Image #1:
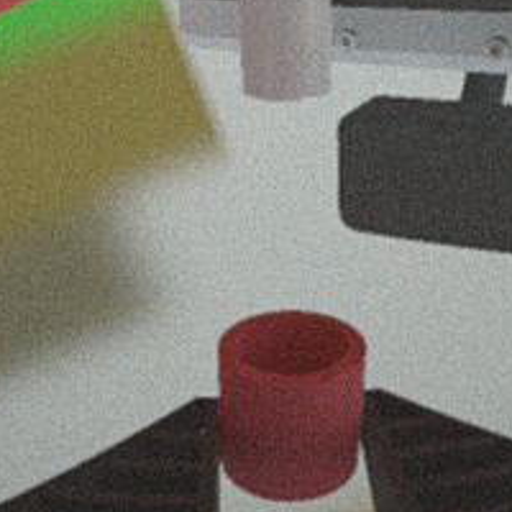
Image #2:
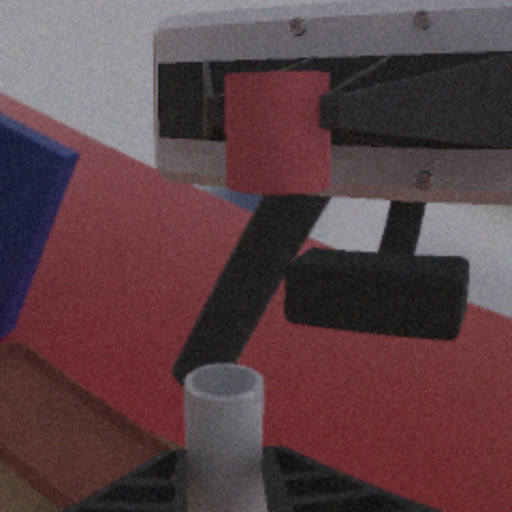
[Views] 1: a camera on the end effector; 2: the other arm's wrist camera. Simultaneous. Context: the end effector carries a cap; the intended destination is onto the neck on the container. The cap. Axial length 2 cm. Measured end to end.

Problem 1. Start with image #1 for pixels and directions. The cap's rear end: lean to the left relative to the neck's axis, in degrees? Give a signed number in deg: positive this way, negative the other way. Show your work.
Leading end at x=292, y=344
20 mm back along its center line: x=289, y=455
If it were straight, that would be at x=292, y=453
The difference has a component of 2.4 px to the left
At about 7.26 px/mm, that's 2.4 / 7.26 = 0.3 mm
Its rear end leans asin(0.3 / 20) = 1° that way, so its leading end points to the right
Final answer: 1
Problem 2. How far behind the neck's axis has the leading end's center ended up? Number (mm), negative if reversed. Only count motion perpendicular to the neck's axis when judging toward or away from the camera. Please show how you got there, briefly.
Image #1: leading end at x=292, y=344, neck at x=286, y=90
Image #2: leading end at x=278, y=186, neck at x=224, y=380
Let g be the gap along the axis, d the offset away from image #1's camera, and s the offset to the right in image #1
s ≈ 0.5 mm
In image #1 it looks 33.3 mm out along the axis: 0.97 g - 0.24 d = 33.3
In image #2 it looks 9.8 mm across the axis (right is positive): -0.45 d + 0.89 s = 9.8
Solving: g = 29.2 mm, d = -20.8 mm
Final answer: -20.8
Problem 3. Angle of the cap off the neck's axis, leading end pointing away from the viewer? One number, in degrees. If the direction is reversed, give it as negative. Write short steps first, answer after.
Leading end at x=292, y=344
20 mm back along its center line: x=289, y=455
If it were straight, that would be at x=292, y=453
The difference has a component of 2.5 px toward the viewer
At about 4.51 px/mm, that's 2.5 / 4.51 = 0.6 mm
Its rear end leans asin(0.6 / 20) = 2° that way, so its leading end points away from the viewer
Final answer: 2
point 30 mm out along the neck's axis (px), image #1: x=288, y=275
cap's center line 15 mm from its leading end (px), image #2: x=277, y=104
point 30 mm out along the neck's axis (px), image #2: x=224, y=204
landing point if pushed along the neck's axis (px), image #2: x=275, y=334
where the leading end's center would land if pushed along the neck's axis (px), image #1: x=290, y=132
